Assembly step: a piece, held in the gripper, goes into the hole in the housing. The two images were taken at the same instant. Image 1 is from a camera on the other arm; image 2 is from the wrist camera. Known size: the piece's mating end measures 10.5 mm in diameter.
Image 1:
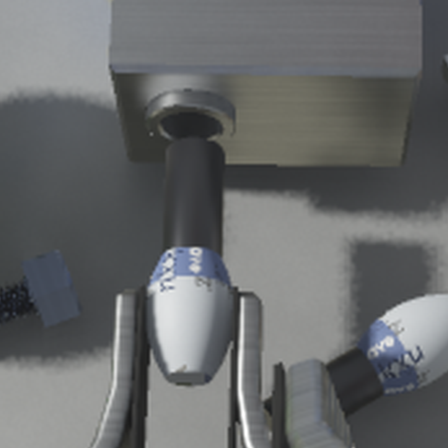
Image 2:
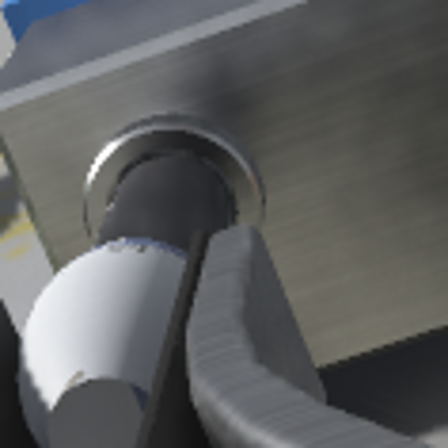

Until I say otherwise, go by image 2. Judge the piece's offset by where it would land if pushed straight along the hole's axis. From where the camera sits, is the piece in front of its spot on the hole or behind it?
in front
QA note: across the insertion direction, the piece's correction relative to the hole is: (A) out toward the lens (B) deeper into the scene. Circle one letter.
B
